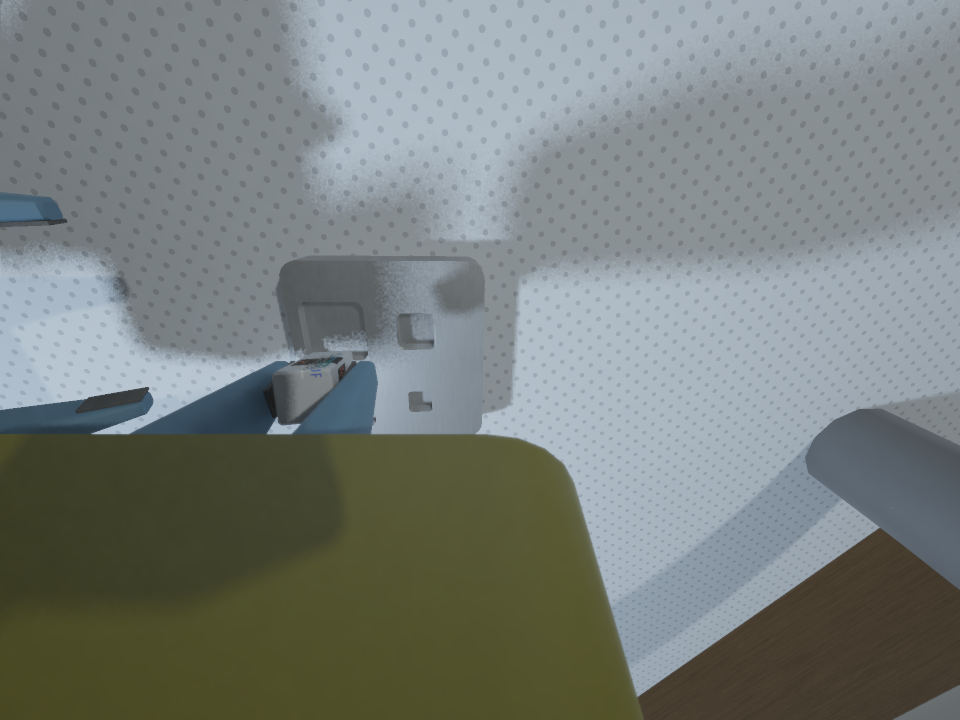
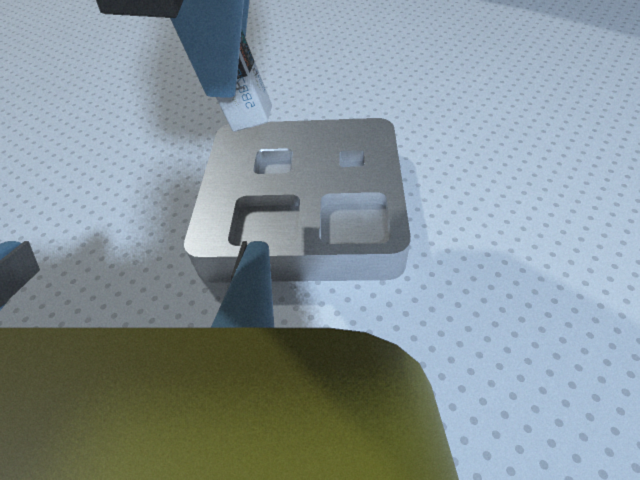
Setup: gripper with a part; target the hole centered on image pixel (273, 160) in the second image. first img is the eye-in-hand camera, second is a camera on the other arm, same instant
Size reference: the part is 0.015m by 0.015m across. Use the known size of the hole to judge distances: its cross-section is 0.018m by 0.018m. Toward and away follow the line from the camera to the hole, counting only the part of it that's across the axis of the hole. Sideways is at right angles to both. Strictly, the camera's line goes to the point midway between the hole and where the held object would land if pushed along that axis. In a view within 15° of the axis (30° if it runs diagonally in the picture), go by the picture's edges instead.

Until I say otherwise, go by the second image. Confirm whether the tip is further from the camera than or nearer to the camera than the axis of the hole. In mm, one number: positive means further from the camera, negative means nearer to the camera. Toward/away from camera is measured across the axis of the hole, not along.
-26.7
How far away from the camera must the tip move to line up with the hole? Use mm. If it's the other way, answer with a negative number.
26.7
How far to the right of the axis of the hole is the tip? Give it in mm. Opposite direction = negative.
-5.2
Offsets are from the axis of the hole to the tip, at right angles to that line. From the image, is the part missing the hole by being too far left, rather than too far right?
Yes
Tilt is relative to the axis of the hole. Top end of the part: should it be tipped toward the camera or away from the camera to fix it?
toward
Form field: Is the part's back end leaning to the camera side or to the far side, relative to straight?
The back end leans 11° to the far side.
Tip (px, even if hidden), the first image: [333, 370]
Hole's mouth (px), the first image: [416, 331]
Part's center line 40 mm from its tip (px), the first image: [305, 396]
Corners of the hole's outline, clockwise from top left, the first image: [396, 314], [433, 314], [434, 348], [399, 348]
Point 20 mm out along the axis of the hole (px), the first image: [411, 345]
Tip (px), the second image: [253, 119]
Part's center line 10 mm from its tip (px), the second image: [242, 95]
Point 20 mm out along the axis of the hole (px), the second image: [267, 128]
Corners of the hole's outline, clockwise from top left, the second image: [258, 150], [292, 149], [289, 172], [253, 173]
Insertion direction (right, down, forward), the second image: [0.06, 0.63, 0.77]
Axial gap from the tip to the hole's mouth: 43.7 mm
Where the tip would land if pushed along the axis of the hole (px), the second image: [270, 198]
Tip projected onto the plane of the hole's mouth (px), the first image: [361, 334]
